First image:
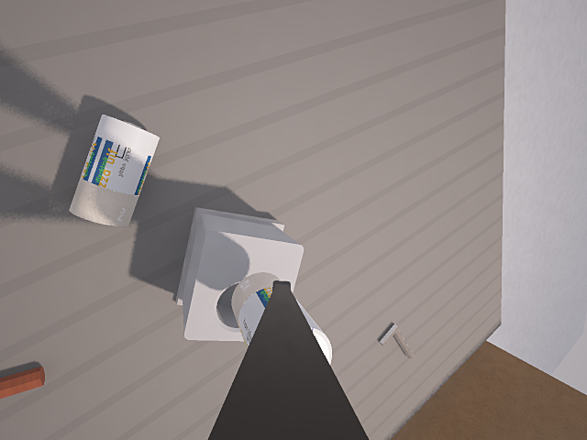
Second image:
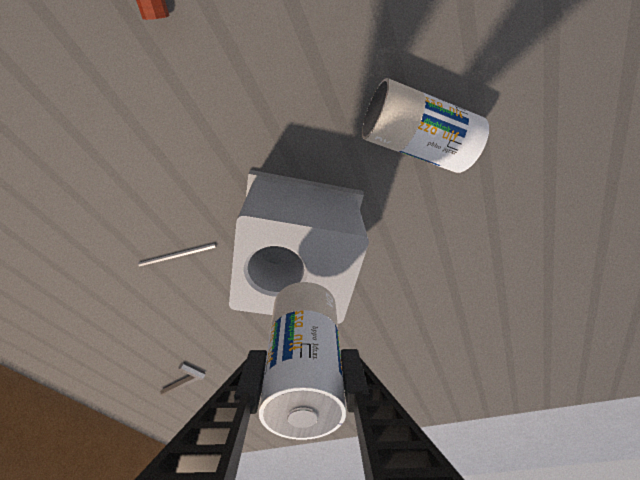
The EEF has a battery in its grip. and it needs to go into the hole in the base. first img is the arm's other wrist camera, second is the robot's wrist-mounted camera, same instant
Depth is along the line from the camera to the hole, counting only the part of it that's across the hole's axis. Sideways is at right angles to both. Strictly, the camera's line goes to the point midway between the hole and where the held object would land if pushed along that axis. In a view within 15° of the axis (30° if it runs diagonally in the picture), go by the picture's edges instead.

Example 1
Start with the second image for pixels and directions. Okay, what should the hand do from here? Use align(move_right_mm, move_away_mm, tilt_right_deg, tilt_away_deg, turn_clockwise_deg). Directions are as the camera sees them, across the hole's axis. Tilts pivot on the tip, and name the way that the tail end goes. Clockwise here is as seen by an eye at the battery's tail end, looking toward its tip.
align(-17.9, -2.9, 0, 0, 0)
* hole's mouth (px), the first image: (242, 306)
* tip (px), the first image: (259, 298)
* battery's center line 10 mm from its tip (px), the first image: (263, 306)
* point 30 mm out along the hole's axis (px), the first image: (252, 330)
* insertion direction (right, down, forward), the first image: [-0.35, -0.21, 0.91]
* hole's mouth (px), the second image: (275, 271)
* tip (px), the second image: (304, 306)
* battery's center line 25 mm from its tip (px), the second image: (304, 342)
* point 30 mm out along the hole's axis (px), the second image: (270, 306)
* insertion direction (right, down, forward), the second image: [-0.02, -0.51, 0.86]
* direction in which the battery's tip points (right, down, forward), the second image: [-0.02, -0.51, 0.86]
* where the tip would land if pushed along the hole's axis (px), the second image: (305, 278)
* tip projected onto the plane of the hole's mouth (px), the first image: (250, 282)
